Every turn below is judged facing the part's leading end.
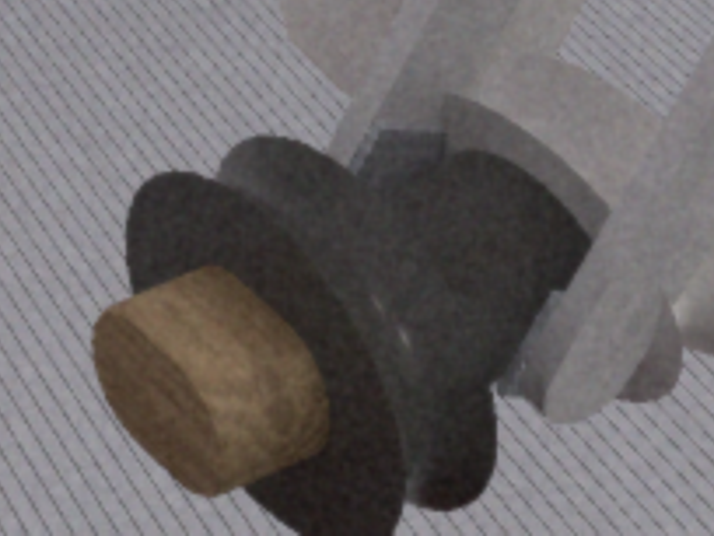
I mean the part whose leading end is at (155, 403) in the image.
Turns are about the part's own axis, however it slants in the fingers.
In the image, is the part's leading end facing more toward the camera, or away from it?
toward
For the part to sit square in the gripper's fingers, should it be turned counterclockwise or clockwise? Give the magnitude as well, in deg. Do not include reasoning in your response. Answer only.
5.5° clockwise
